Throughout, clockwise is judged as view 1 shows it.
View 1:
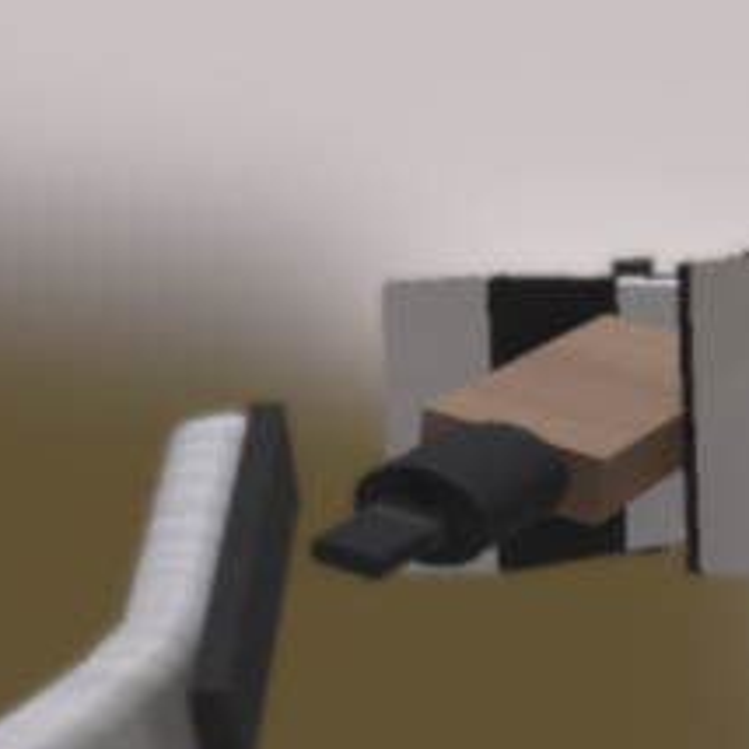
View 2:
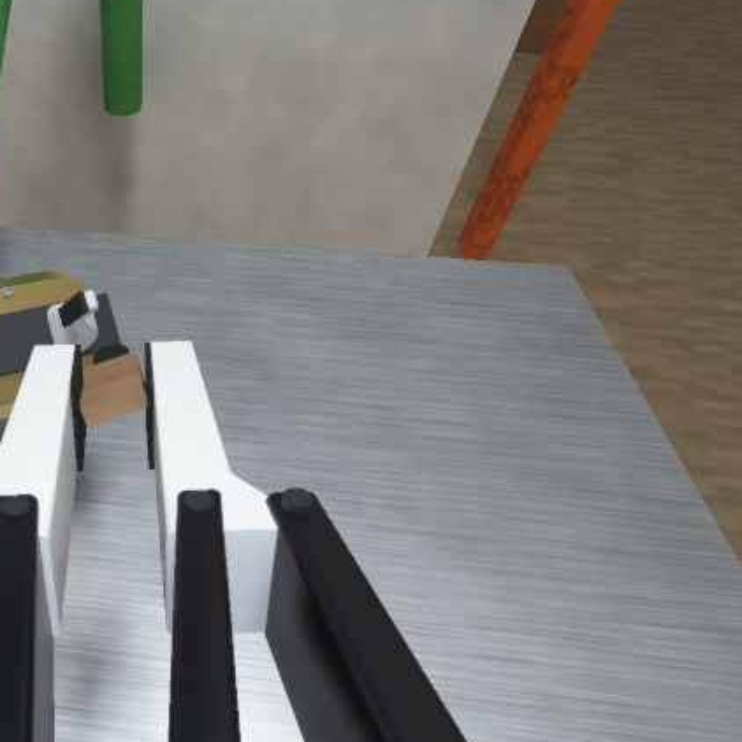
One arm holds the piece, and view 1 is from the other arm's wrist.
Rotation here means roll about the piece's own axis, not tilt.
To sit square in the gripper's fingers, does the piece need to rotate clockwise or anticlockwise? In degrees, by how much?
Anticlockwise, 17°
